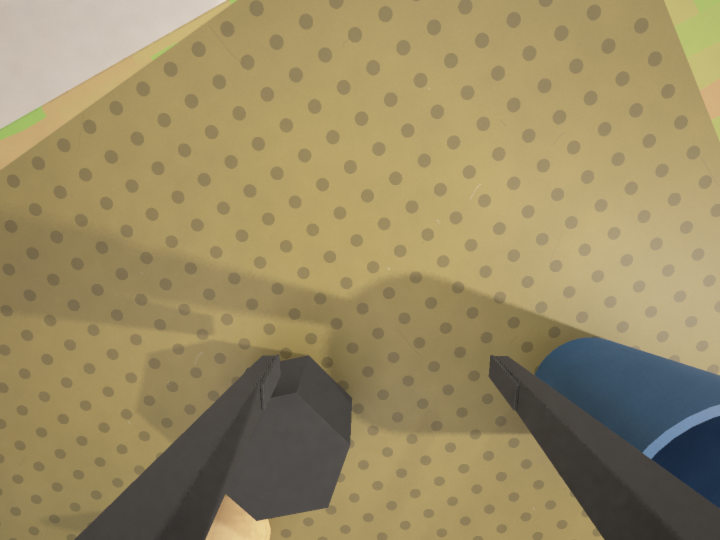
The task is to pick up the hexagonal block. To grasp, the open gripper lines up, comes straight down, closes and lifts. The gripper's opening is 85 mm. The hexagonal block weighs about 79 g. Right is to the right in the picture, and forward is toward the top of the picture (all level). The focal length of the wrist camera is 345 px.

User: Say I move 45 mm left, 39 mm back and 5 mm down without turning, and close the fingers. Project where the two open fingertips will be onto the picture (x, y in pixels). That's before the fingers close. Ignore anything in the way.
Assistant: [186, 440] and [377, 441]

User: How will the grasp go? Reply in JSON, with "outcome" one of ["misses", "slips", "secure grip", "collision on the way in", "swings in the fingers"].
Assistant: {"outcome": "secure grip"}
